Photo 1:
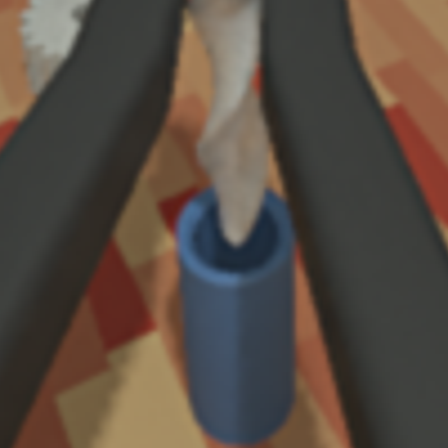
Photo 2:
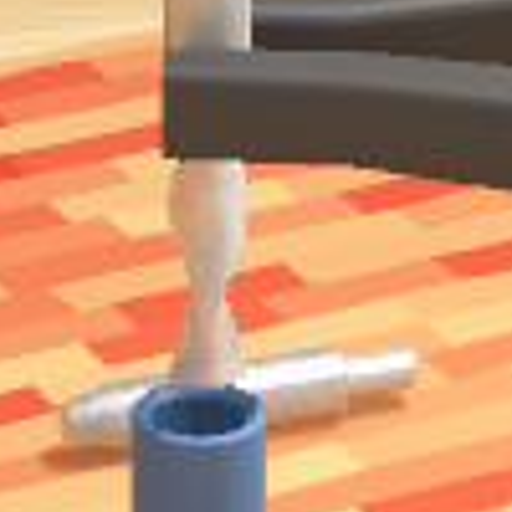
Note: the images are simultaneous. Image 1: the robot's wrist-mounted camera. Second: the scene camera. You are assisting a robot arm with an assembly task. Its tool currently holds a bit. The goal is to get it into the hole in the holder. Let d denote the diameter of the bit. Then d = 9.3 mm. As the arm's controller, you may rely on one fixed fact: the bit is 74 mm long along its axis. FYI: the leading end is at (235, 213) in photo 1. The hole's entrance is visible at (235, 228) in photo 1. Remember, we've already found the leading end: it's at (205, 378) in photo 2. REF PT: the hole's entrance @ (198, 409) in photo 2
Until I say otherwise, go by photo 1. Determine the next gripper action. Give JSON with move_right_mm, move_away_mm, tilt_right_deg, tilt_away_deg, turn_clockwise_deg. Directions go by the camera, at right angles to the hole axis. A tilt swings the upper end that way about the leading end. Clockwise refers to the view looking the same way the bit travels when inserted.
{"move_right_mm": -0.2, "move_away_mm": 0.8, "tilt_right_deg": 0, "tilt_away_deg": 0, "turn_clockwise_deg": 0}
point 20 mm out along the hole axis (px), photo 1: (230, 119)
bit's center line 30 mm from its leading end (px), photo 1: (228, 39)
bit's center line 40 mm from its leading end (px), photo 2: (208, 64)
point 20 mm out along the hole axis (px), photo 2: (199, 255)
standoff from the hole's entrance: 3.9 mm
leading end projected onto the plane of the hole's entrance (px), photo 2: (205, 408)
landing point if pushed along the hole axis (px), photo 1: (236, 233)

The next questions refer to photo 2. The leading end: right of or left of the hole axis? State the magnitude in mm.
right, 0.8 mm
